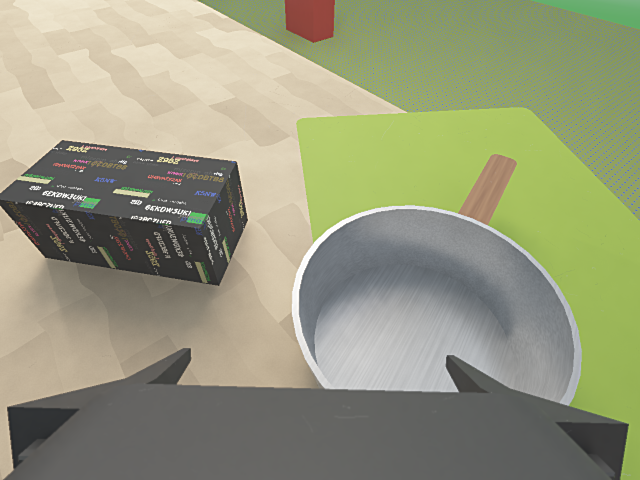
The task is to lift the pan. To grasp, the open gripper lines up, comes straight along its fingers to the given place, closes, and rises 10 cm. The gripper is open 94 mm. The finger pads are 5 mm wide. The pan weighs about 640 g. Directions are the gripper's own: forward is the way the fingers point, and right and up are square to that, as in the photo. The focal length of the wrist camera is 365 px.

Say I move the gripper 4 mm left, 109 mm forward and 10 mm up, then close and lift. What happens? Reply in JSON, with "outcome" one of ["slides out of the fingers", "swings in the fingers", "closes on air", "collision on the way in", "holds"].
{"outcome": "swings in the fingers"}

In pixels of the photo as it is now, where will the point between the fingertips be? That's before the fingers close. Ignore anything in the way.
(314, 266)
